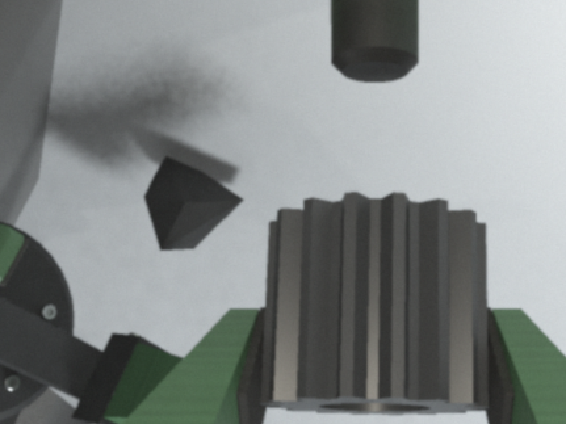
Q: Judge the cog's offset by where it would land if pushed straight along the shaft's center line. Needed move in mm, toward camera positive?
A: -7.2 mm
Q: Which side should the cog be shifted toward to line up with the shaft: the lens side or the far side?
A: the far side
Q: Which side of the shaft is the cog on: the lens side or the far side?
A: the lens side
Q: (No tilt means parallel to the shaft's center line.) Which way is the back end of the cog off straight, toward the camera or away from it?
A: Toward the camera, by 12°.
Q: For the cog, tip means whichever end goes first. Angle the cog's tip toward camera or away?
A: toward
